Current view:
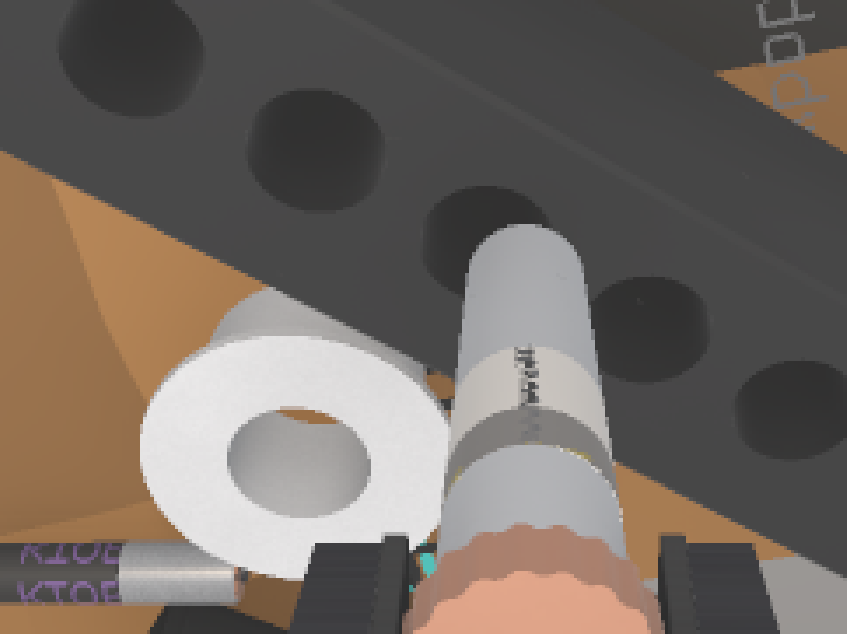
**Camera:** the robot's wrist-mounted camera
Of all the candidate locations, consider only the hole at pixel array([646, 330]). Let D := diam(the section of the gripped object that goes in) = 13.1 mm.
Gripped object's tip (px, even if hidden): (525, 278)
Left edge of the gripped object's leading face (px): (473, 281)
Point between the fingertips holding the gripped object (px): (534, 610)
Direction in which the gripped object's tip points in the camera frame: [-0.01, -0.26, 0.96]
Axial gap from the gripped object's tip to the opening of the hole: 10 mm
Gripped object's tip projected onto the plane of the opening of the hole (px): (526, 231)
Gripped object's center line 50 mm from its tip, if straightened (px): (521, 595)

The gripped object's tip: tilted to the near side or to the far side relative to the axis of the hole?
Far side

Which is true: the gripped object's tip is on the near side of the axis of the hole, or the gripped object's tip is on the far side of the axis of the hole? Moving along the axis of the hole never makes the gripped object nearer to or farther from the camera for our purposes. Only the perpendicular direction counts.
Near side

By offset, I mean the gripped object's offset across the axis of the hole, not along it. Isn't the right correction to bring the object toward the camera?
No

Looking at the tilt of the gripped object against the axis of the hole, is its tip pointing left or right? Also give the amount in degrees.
Left, 2°
